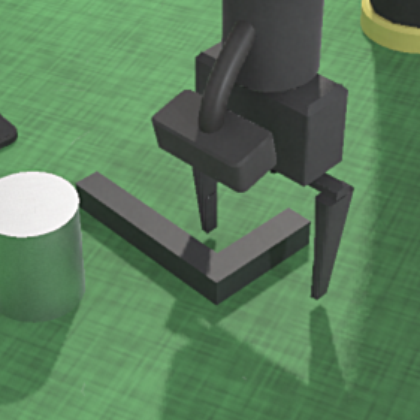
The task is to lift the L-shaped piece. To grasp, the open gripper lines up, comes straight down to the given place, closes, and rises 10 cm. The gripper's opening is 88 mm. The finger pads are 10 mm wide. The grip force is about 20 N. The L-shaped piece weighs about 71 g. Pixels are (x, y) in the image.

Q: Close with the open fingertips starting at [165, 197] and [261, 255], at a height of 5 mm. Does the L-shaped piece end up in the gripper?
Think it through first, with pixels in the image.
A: Way in: a finger hits the L-shaped piece at [268, 237].
Answer: No.
